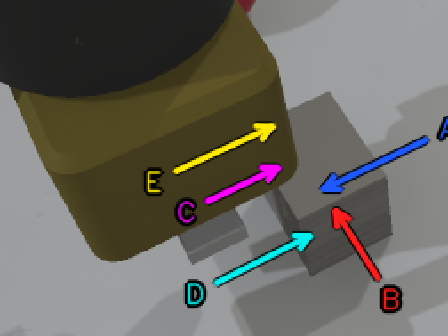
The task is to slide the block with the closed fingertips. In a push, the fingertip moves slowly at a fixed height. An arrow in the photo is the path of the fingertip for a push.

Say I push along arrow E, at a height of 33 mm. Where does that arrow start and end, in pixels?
From (176, 171) to (272, 126)

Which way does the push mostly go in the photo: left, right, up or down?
right

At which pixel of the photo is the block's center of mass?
(320, 183)

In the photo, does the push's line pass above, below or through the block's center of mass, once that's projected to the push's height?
Above it

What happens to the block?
It slides, and turns clockwise by about 25° (seen from above).
